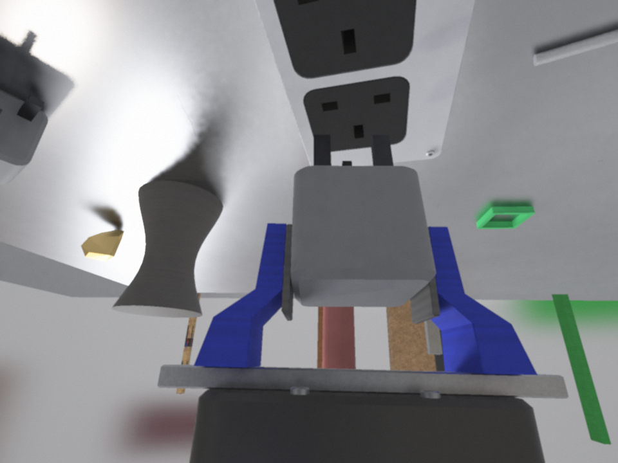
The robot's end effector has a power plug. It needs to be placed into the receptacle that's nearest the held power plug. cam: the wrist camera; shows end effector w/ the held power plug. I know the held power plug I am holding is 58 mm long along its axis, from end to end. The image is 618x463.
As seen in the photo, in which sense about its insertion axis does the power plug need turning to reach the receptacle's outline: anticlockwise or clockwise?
anticlockwise
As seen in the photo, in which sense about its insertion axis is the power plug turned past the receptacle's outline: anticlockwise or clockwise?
clockwise
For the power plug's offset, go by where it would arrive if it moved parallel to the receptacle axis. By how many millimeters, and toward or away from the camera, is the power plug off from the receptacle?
3.9 mm toward the camera.
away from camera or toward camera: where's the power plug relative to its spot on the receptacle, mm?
toward camera, 3.9 mm
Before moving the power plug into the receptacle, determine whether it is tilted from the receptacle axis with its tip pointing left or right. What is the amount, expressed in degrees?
2.3° left
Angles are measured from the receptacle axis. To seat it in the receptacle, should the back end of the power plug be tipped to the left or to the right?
left
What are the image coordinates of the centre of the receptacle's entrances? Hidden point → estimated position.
(357, 119)
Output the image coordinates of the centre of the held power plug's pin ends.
(347, 154)
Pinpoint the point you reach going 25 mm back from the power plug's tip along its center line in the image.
(351, 207)
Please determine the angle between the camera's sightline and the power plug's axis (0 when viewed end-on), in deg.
49.8
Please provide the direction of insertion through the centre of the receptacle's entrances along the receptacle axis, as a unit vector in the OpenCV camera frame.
[0.04, -0.90, 0.44]
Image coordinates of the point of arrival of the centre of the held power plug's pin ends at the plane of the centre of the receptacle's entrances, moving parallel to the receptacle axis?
(347, 113)
